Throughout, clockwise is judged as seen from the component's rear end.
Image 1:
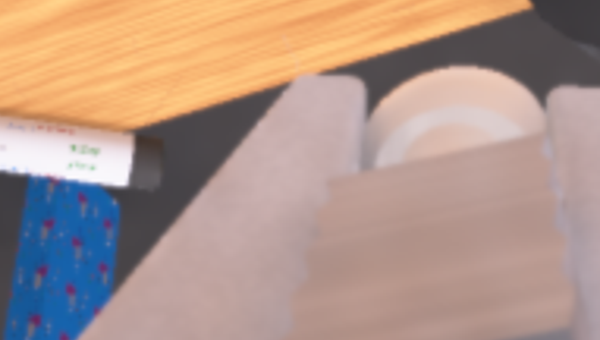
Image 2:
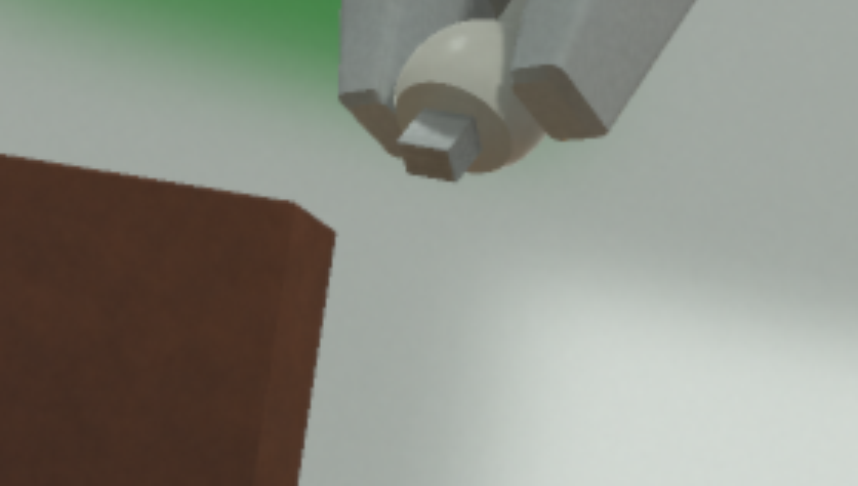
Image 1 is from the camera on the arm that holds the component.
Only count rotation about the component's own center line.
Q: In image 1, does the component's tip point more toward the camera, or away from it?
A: away

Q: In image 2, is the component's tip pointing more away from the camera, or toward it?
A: toward

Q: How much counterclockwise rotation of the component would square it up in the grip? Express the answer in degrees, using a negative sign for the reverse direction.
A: -15.6
